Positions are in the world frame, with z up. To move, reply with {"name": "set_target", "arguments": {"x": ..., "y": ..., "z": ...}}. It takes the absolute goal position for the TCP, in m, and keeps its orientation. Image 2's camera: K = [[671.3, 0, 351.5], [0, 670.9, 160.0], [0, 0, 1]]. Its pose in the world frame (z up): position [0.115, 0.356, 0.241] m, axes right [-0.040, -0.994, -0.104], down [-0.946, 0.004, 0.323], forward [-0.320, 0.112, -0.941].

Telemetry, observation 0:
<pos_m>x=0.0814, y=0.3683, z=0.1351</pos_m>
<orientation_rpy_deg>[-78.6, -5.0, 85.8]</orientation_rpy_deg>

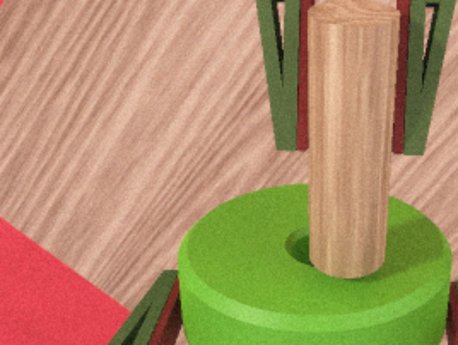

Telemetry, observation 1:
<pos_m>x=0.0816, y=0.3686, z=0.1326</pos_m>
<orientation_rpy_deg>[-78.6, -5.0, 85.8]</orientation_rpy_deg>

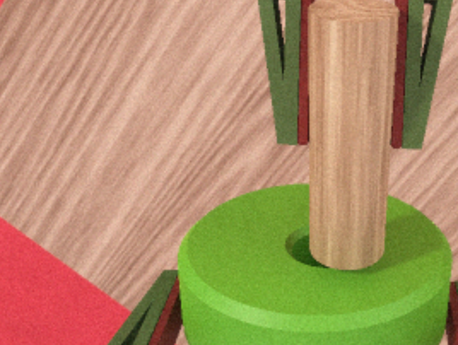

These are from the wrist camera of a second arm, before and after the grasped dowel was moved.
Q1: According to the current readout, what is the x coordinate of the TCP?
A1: 0.0816 m
